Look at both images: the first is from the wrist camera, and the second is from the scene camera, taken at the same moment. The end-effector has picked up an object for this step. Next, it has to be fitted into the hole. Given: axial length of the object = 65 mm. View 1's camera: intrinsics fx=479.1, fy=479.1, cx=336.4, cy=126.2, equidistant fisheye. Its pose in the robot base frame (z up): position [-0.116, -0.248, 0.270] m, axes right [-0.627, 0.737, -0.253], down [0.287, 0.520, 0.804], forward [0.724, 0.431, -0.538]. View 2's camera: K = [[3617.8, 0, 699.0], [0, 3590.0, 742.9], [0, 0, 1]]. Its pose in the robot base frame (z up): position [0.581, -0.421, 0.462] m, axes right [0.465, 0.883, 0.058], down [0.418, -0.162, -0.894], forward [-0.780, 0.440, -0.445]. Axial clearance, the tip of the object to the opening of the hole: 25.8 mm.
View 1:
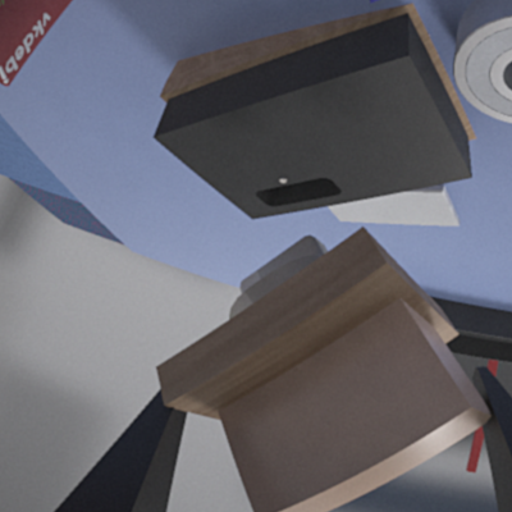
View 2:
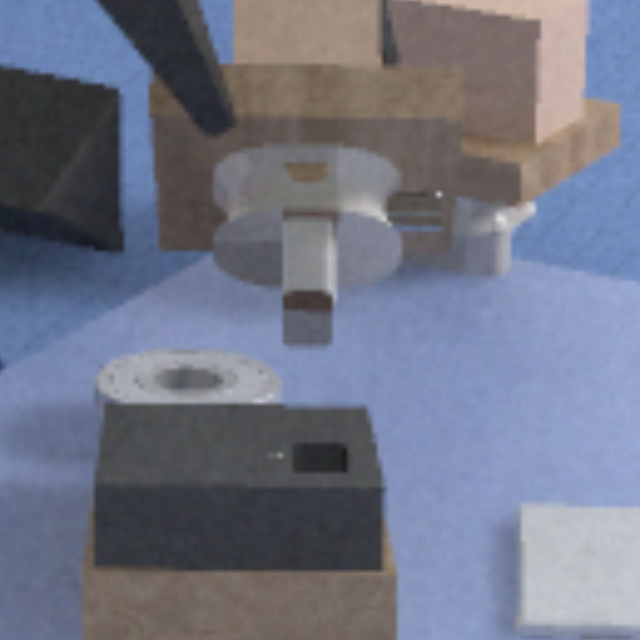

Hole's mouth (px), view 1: [297, 193]
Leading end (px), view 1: [280, 265]
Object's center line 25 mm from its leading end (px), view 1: [312, 335]
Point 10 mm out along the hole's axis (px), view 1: [292, 221]
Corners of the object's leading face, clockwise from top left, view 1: [237, 283], [309, 232], [324, 246], [255, 294]
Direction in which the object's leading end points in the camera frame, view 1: [-0.40, -0.53, 0.75]
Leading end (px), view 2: [307, 319]
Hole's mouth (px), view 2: [320, 458]
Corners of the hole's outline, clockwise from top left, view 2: [290, 442], [346, 443], [352, 473], [293, 473]
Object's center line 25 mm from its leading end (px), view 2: [306, 194]
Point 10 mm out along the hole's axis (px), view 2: [321, 404]
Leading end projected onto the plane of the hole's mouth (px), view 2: [306, 457]
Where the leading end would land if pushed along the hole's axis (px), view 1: [293, 189]
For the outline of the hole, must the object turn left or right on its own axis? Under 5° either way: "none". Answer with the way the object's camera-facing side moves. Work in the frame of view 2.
none
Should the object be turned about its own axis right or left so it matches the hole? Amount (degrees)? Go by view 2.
1° right
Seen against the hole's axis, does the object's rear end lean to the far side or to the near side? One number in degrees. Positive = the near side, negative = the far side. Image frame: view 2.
-32
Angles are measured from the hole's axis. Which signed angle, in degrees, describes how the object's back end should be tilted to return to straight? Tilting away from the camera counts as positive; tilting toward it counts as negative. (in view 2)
-32°
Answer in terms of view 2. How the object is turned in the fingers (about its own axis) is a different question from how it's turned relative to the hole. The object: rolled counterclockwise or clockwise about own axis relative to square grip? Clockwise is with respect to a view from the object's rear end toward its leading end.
Counterclockwise
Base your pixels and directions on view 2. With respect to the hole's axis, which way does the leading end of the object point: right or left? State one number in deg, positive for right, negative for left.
+1
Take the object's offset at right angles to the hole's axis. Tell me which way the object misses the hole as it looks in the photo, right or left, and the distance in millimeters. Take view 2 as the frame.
Left, 2.5 millimeters
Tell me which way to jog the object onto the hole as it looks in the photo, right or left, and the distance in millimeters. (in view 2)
Right, 2.5 millimeters
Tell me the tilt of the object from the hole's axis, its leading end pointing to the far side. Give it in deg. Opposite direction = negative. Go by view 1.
+21
